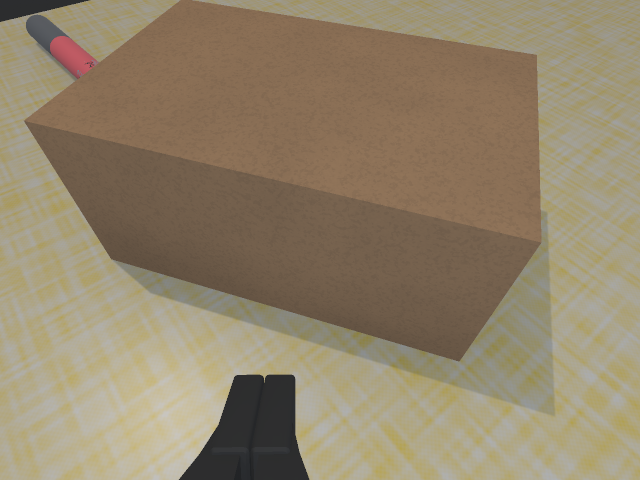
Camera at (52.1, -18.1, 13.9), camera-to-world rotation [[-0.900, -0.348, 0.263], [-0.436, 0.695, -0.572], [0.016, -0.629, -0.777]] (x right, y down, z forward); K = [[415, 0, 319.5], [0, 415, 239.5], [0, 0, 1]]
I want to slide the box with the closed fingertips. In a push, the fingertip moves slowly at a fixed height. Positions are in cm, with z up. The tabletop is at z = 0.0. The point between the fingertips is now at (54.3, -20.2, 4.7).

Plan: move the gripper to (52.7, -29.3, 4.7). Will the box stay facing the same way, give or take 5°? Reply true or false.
false
